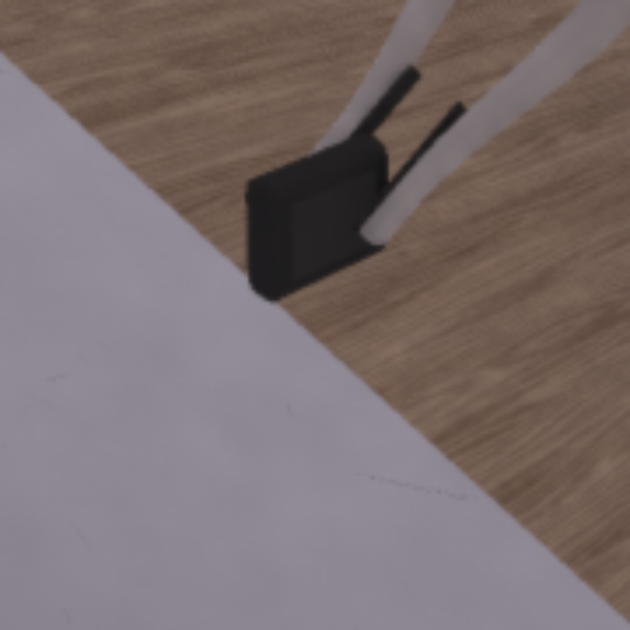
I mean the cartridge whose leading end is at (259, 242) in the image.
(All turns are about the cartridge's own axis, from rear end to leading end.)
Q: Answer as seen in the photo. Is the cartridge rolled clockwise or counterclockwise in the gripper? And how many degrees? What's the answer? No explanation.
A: Counterclockwise, 17.2°
